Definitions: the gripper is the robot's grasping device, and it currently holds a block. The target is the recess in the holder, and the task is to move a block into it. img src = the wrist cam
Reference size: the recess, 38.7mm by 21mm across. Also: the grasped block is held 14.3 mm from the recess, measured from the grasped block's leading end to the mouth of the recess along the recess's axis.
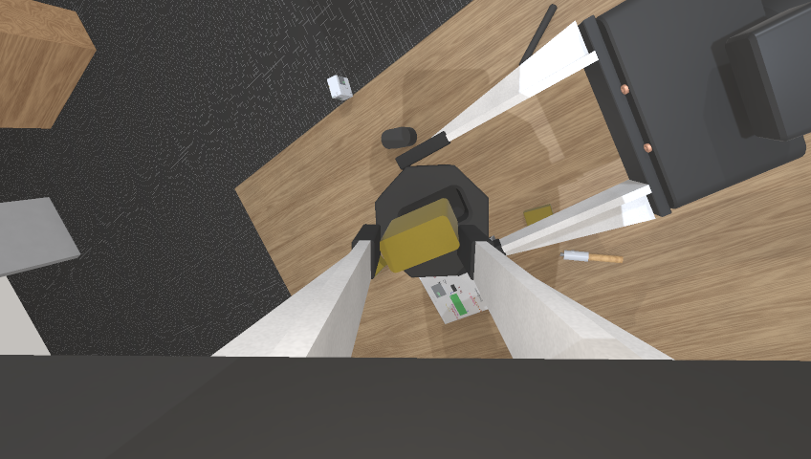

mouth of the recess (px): (434, 215)
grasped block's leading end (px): (423, 223)
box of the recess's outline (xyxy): [397, 185, 471, 244]
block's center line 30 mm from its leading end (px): (419, 241)
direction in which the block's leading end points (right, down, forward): [0.12, -0.31, 0.94]
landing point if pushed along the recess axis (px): (422, 218)
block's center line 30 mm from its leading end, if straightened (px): (426, 234)
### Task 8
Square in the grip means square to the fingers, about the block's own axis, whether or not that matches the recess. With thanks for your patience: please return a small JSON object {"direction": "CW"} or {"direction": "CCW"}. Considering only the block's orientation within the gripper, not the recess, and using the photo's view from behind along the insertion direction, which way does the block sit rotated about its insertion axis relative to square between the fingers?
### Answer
{"direction": "CCW"}
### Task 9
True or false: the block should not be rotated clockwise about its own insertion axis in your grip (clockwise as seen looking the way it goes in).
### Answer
False
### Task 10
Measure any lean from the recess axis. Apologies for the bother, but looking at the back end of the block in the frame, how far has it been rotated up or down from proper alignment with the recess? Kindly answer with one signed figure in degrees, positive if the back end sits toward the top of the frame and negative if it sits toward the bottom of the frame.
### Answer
-7°
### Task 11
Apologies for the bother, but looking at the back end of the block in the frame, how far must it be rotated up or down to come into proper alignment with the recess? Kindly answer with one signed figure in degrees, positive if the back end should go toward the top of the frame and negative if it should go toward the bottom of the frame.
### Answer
+7°
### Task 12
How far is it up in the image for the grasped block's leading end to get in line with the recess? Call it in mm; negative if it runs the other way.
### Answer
+2.0
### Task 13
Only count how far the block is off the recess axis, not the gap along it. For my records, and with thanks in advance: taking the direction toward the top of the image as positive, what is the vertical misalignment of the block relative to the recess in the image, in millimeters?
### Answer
-2.0 mm
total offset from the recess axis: 7.8 mm
